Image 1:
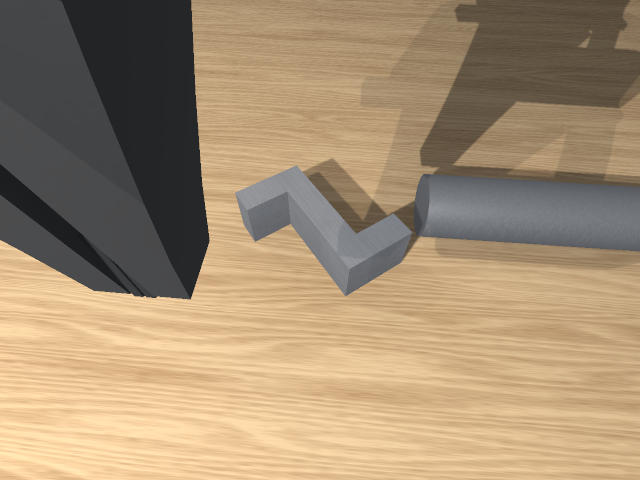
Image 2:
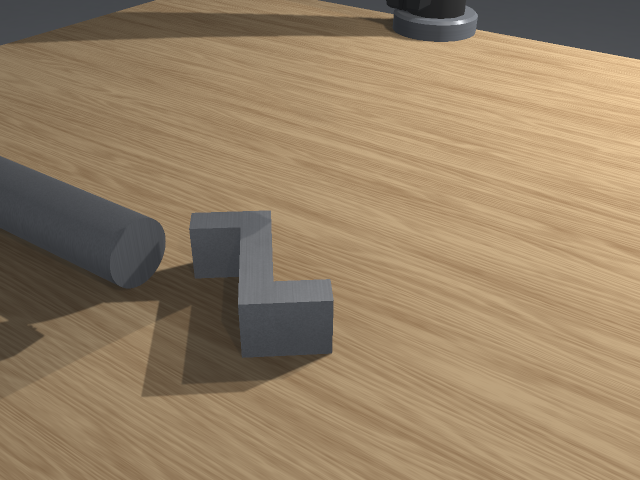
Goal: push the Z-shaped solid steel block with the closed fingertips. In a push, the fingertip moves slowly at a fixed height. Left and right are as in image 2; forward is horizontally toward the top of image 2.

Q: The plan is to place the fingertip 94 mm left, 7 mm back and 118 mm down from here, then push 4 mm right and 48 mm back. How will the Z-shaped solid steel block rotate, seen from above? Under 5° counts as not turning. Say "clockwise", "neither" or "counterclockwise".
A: counterclockwise

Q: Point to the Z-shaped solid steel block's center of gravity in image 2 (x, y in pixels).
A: (257, 278)
